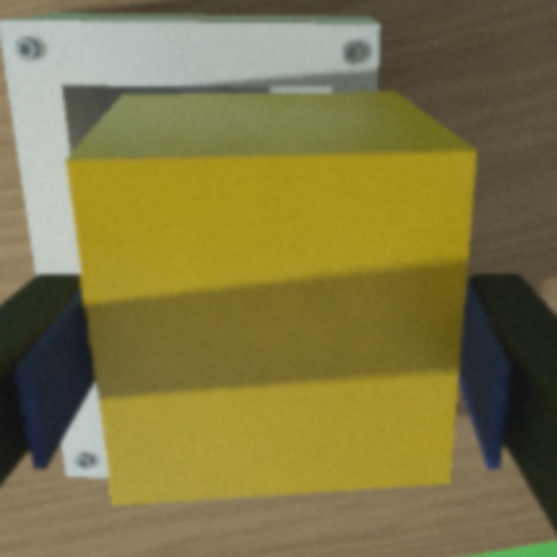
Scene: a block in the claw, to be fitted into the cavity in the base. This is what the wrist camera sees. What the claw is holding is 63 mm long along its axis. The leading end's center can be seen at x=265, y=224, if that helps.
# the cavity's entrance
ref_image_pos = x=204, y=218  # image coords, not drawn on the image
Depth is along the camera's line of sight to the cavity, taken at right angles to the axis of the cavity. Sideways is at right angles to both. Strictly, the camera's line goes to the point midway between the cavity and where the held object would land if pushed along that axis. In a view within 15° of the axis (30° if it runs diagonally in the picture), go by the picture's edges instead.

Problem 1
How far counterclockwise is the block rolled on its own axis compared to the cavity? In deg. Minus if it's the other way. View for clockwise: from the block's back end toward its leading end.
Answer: 1

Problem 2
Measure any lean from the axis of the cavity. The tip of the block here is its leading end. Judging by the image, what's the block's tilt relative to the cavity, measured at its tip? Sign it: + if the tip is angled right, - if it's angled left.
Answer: -6°

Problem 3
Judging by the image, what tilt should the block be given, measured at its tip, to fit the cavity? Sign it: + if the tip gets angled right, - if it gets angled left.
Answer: 6°
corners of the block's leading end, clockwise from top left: x=122, y=95, x=394, y=91, x=386, y=334, x=148, y=345
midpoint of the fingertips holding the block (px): x=279, y=315
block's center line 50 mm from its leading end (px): x=276, y=310
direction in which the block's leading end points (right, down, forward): [-0.11, -0.42, 0.90]
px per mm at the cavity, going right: 4.4
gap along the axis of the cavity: 4.4 mm
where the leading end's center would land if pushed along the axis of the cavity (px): x=266, y=219
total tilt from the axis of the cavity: 6°
